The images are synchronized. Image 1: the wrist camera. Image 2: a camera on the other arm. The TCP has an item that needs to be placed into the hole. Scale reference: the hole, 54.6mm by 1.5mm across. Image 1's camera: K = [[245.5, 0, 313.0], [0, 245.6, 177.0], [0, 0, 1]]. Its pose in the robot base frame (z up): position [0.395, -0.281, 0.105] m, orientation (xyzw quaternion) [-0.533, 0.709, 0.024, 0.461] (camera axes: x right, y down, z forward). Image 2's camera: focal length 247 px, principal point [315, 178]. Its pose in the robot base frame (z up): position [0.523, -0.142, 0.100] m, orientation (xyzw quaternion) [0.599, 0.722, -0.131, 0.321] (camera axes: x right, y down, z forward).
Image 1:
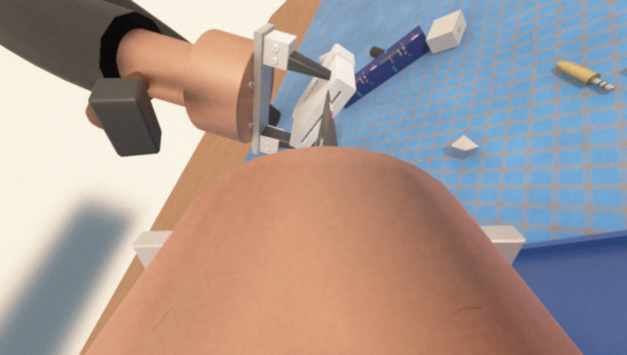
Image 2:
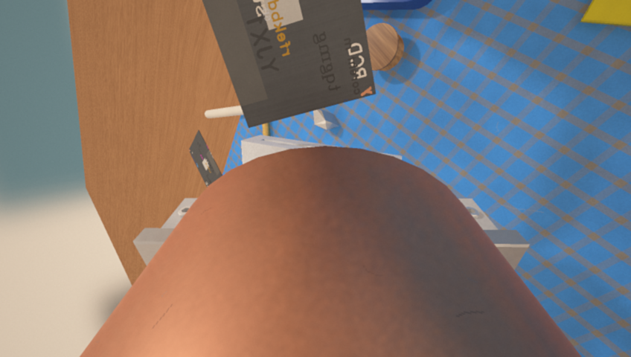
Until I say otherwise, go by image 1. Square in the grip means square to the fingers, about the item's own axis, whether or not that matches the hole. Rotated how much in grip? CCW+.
-13°
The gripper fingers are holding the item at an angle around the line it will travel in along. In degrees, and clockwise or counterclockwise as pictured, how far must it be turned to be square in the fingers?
13 degrees, counterclockwise
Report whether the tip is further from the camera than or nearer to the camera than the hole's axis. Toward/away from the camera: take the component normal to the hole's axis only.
nearer
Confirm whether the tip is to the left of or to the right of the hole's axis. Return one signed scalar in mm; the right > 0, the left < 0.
0.9
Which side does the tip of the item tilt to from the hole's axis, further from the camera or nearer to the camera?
further
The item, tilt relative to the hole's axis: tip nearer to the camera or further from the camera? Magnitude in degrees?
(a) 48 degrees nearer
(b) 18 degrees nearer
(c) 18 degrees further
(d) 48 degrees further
c
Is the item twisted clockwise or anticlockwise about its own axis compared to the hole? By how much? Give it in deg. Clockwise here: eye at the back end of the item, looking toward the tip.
21 degrees anticlockwise
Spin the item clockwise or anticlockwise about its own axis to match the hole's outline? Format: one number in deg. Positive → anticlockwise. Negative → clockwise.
-21
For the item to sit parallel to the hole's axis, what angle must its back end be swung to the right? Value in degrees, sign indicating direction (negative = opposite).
-1
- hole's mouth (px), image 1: [319, 120]
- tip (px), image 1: [319, 129]
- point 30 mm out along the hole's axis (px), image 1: [317, 147]
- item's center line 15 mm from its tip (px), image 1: [319, 137]
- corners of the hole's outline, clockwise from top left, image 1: [339, 92], [340, 93], [302, 143], [301, 142]
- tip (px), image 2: [310, 111]
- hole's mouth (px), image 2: [317, 148]
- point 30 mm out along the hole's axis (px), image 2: [321, 72]
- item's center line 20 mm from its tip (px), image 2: [296, 59]
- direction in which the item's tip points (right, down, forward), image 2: [0.25, 0.90, 0.36]
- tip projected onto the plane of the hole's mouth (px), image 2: [308, 147]
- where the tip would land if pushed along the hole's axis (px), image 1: [320, 116]
